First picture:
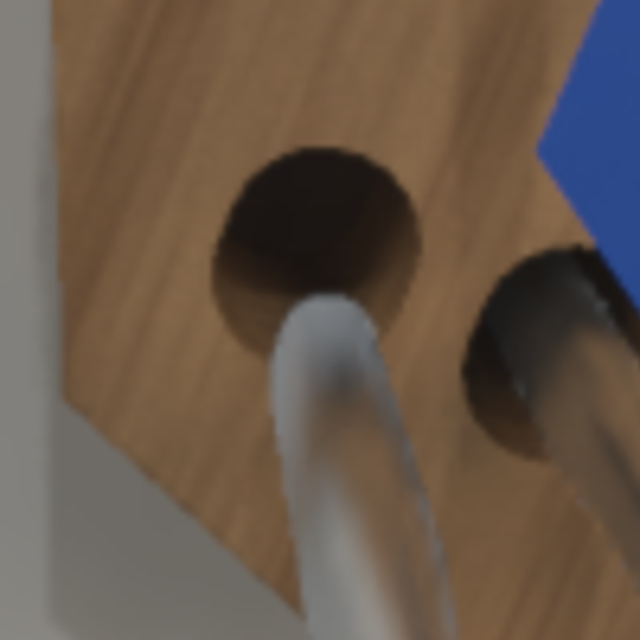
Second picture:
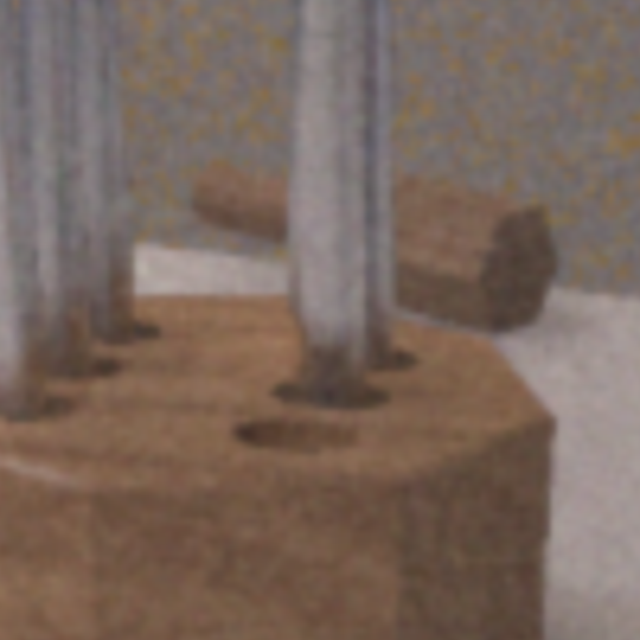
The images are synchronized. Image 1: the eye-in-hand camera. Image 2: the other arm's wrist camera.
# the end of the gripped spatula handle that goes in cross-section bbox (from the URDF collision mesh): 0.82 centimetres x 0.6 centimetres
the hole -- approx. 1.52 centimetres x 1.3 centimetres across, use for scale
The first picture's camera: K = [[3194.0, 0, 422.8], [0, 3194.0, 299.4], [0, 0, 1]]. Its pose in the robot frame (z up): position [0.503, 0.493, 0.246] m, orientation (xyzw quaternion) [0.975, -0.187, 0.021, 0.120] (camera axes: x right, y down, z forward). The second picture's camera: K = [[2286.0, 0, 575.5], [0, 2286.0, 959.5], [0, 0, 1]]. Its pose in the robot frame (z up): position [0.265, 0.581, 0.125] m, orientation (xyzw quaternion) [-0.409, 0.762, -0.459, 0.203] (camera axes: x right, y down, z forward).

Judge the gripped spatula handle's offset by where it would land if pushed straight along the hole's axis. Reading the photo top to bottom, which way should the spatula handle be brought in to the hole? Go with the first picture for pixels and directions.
Toward the top

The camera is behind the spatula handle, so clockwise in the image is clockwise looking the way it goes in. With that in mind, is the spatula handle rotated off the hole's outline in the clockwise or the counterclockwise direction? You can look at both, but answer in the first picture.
It's rotated off in the counterclockwise direction.

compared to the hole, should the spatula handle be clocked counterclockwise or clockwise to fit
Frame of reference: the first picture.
clockwise

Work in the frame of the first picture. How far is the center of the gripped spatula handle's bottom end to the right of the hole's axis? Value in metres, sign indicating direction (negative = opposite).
-0.0004
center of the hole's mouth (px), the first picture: (316, 259)
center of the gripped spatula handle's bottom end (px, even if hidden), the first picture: (319, 345)
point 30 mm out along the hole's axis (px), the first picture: (344, 372)
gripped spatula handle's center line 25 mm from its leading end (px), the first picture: (344, 454)
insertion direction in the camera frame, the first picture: [-0.09, -0.23, 0.97]
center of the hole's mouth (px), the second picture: (296, 434)
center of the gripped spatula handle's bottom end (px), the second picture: (324, 343)
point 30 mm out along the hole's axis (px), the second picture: (298, 172)
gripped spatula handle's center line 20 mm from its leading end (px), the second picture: (326, 164)
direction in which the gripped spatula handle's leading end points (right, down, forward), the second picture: [-0.07, 0.87, 0.50]
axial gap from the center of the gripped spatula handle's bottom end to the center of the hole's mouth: 0.0110 m
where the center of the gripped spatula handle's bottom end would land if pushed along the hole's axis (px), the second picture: (323, 435)
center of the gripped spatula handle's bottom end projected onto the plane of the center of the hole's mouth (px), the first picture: (310, 305)
